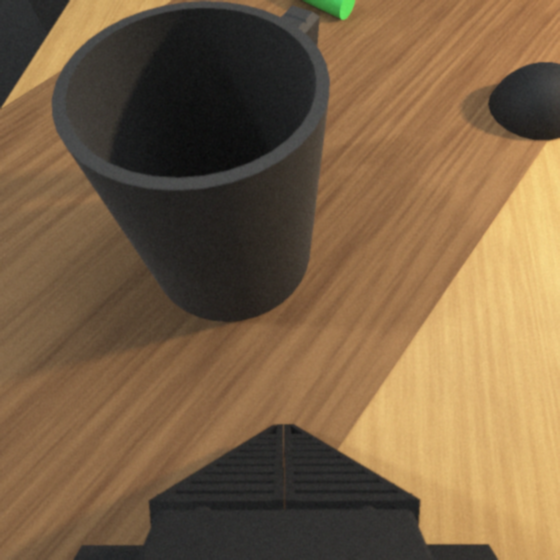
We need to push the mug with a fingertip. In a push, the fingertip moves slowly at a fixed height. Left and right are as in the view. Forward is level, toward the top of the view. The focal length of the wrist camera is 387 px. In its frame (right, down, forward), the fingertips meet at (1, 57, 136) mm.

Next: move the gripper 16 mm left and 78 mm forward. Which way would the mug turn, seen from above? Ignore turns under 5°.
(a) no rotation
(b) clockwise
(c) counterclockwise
a
